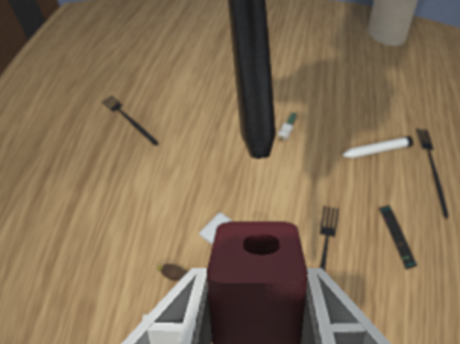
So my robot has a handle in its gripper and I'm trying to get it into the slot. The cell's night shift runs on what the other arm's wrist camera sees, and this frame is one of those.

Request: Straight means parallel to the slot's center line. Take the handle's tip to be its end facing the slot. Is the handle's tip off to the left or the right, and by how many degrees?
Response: The right, 4°
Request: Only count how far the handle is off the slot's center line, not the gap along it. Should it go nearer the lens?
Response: No
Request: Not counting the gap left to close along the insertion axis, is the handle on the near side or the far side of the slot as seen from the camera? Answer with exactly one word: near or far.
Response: near
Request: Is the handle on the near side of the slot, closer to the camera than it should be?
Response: Yes
